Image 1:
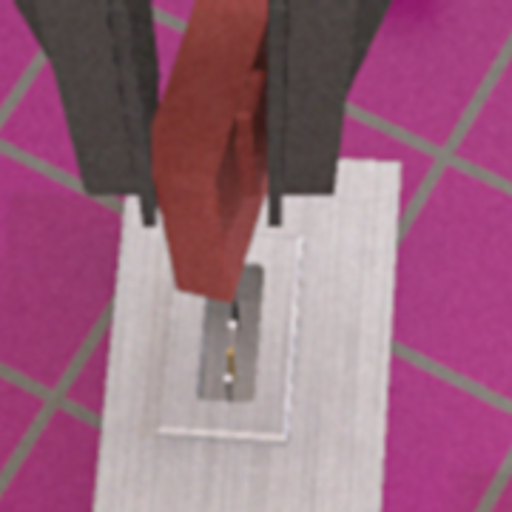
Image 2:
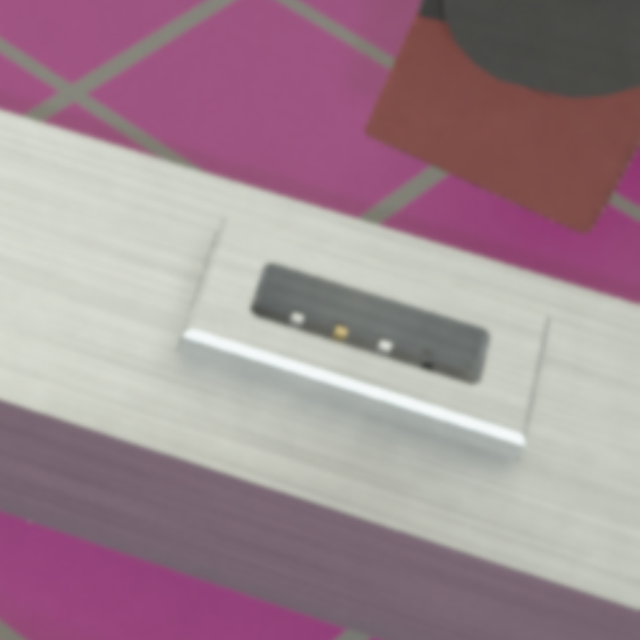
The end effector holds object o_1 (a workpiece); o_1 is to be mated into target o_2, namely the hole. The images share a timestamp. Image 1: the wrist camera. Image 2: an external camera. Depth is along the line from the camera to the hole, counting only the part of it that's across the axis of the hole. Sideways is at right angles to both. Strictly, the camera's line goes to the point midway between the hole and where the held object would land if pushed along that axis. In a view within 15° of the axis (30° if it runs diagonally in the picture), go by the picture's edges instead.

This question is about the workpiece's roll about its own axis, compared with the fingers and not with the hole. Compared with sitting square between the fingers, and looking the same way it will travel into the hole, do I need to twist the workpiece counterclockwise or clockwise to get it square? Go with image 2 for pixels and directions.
counterclockwise

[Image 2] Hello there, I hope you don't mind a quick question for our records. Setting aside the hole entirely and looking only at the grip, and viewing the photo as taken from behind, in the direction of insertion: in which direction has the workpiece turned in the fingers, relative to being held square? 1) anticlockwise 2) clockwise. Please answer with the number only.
2

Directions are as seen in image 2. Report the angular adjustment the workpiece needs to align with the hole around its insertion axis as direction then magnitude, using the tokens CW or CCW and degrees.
CCW 12

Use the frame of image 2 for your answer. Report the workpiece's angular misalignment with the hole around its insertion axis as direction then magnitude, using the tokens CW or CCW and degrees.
CW 12

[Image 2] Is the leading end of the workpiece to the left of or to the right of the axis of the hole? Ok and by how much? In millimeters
Right, 3 mm

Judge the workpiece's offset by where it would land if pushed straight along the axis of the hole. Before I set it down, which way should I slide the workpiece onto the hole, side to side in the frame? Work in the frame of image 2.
Left

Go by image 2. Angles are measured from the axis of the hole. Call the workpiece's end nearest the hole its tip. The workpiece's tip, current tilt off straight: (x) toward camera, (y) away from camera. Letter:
x
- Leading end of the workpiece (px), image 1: [226, 227]
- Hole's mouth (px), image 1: [230, 331]
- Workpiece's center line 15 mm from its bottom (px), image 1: [211, 120]
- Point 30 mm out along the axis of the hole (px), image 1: [217, 155]
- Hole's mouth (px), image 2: [370, 322]
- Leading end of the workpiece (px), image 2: [485, 165]
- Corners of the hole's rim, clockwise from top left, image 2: [265, 259], [492, 330], [479, 387], [247, 314]
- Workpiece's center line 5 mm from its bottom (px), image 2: [516, 104]
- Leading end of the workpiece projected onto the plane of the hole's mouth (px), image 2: [409, 333]
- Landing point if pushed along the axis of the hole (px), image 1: [231, 307]
